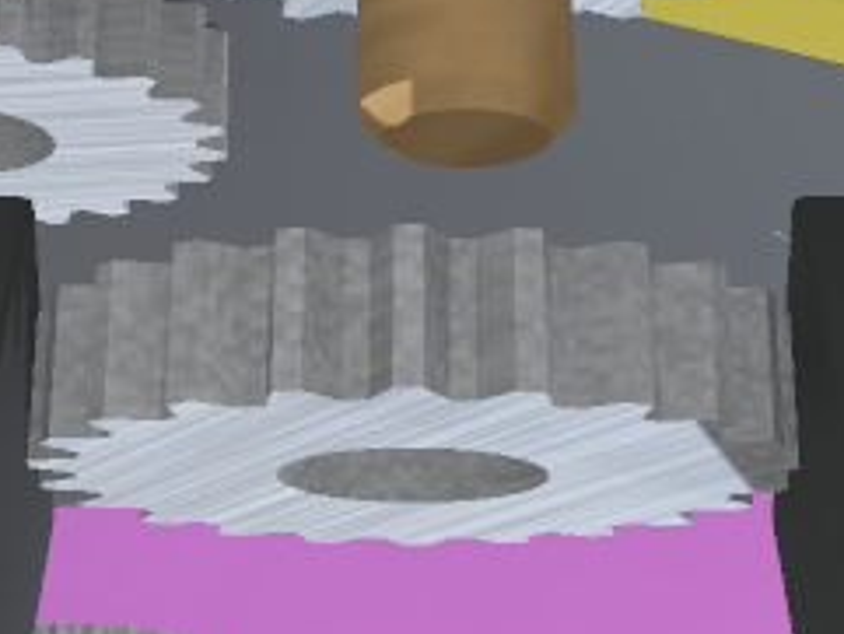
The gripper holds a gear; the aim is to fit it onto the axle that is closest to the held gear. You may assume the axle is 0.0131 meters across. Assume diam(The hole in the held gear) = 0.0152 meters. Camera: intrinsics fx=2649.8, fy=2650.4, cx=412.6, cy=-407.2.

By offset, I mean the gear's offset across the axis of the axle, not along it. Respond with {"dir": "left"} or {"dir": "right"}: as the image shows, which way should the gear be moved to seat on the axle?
{"dir": "right"}
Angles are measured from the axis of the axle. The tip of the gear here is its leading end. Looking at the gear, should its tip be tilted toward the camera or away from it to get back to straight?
away
